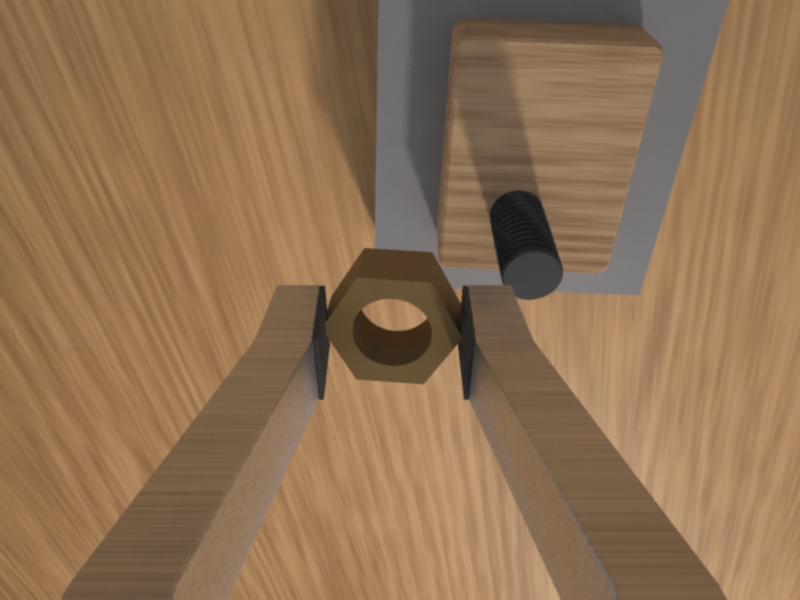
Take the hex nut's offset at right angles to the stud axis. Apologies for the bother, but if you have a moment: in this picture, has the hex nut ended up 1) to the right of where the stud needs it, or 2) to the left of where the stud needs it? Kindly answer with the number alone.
2
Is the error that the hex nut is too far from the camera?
No
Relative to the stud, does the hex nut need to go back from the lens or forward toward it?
Back from the lens, 11 mm.
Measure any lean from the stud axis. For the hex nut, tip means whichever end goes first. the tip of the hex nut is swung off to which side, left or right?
right
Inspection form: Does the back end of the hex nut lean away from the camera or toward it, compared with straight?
The back end leans 5.7° toward the camera.
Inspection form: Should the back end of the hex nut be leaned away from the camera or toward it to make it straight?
The back end should be leaned 5.7° away from the camera.
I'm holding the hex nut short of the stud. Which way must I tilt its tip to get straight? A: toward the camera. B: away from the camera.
A
